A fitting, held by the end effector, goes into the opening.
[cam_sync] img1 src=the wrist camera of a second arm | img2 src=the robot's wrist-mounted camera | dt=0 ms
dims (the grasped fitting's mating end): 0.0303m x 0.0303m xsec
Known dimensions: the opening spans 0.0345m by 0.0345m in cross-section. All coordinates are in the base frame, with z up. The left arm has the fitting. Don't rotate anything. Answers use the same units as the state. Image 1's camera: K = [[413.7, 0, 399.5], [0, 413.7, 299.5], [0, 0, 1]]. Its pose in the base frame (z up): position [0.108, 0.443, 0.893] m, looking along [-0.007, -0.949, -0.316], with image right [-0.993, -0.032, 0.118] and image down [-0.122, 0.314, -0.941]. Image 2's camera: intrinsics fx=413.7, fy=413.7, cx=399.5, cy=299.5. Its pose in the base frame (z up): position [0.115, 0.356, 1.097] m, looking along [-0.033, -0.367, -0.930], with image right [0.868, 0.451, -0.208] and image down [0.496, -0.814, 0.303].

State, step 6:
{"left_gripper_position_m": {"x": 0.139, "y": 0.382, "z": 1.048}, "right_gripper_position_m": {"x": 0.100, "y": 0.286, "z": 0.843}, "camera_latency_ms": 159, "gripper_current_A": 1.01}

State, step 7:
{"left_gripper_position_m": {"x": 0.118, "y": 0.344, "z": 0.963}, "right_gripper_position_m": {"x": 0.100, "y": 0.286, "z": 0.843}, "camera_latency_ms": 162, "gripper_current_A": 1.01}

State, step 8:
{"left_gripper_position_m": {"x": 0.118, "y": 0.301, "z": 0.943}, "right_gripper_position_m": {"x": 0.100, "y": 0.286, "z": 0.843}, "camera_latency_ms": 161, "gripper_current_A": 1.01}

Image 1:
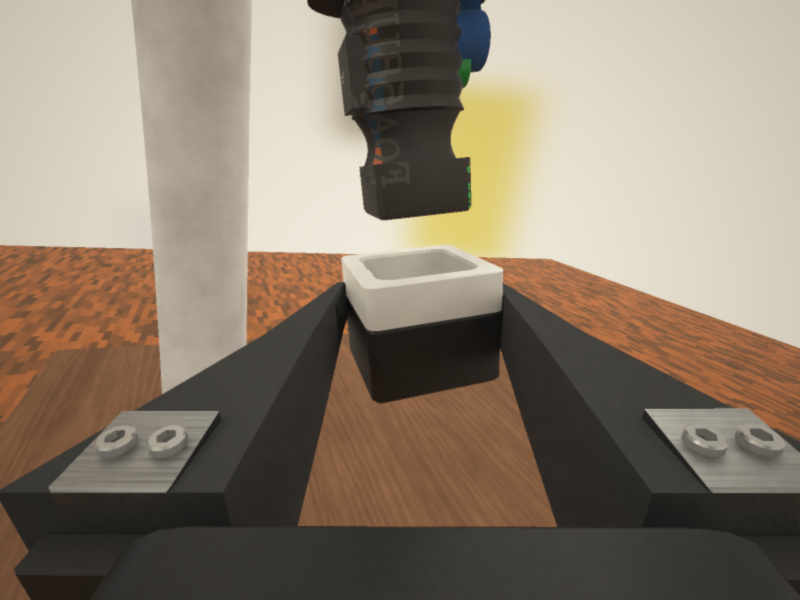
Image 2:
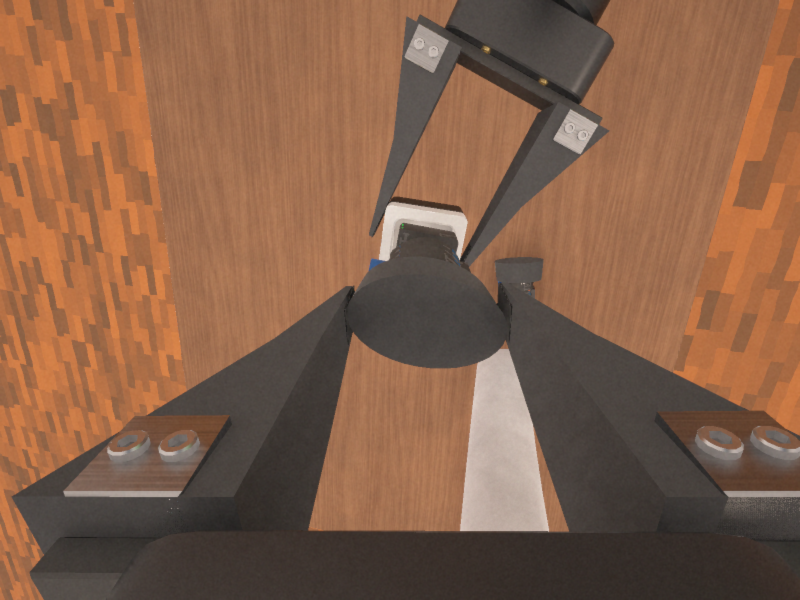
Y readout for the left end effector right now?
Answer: 0.301
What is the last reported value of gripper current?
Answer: 1.01 A
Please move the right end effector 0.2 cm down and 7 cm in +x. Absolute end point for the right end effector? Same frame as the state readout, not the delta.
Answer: {"x": 0.170, "y": 0.286, "z": 0.841}
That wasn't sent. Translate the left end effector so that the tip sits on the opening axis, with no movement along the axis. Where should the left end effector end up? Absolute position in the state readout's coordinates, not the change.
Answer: {"x": 0.118, "y": 0.297, "z": 0.943}
